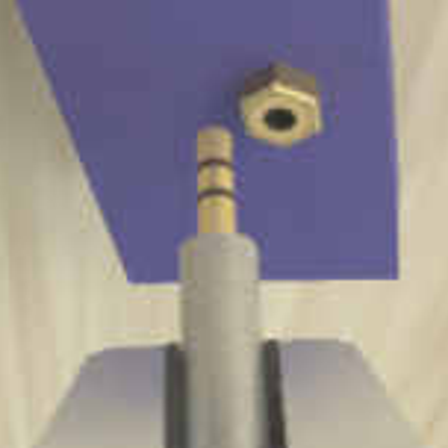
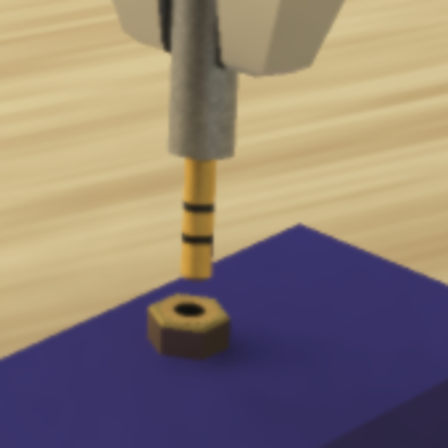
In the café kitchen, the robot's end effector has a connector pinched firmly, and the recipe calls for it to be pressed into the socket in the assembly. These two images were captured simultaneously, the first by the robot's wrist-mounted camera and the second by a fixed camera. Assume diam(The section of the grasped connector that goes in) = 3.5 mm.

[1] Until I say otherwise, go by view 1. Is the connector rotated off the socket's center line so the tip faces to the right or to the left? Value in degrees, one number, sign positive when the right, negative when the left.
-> -9
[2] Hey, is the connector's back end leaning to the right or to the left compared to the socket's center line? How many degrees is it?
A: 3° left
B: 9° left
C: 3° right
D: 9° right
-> D
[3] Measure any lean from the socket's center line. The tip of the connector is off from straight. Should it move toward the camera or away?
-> away
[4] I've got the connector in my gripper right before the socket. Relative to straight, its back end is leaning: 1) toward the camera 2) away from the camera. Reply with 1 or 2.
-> 2
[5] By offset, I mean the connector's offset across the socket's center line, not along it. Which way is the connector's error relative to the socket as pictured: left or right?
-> Left
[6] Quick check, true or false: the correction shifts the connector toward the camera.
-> False
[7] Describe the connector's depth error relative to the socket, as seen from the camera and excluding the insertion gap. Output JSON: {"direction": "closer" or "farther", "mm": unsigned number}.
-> {"direction": "closer", "mm": 4}
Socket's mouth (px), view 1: (279, 119)
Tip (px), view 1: (213, 134)
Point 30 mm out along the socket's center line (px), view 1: (256, 350)
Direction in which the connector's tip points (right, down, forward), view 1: [-0.05, -0.84, 0.54]
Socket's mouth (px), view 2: (189, 310)
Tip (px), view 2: (196, 278)
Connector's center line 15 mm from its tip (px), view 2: (201, 142)
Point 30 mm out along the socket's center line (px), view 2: (200, 58)
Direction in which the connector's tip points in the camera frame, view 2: [-0.07, 0.88, 0.46]
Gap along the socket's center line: 8 mm
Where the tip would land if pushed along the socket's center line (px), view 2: (193, 342)
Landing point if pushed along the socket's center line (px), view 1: (221, 82)
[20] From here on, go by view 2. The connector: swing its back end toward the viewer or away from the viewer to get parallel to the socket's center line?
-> Toward
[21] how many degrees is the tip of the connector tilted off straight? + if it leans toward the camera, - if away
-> +11°
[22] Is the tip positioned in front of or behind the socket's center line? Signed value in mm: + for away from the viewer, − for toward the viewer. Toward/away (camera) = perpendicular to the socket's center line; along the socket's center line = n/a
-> -8
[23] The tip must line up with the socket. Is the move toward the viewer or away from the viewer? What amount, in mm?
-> Away, 8 mm
